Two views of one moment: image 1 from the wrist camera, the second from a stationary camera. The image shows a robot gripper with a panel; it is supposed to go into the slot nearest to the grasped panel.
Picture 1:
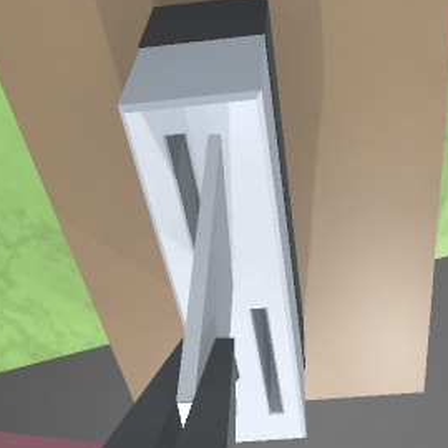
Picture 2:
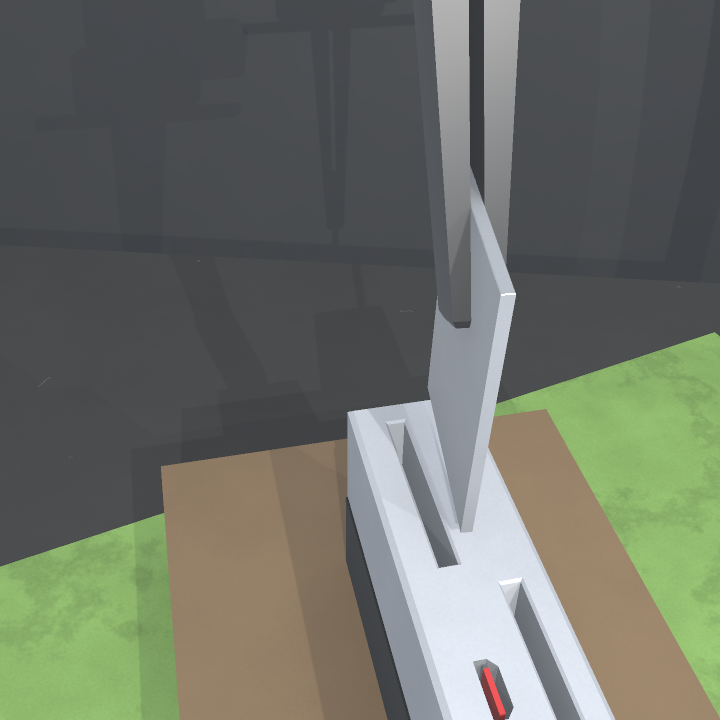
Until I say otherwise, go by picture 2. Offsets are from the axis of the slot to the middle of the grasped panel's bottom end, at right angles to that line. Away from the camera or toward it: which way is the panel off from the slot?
away
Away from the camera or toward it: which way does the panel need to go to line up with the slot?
toward
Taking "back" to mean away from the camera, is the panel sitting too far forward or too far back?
too far back
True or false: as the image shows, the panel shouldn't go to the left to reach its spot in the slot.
False
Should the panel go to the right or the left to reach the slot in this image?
The left
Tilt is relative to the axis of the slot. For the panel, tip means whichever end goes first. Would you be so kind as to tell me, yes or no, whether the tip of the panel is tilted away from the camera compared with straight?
Yes
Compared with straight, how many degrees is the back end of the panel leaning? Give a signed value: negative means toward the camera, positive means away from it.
-5°
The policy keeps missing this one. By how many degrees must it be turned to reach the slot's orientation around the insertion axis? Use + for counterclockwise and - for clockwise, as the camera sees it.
6°
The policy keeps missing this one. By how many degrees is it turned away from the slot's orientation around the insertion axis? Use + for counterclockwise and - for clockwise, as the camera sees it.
-6°
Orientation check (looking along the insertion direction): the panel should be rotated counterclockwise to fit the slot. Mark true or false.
True
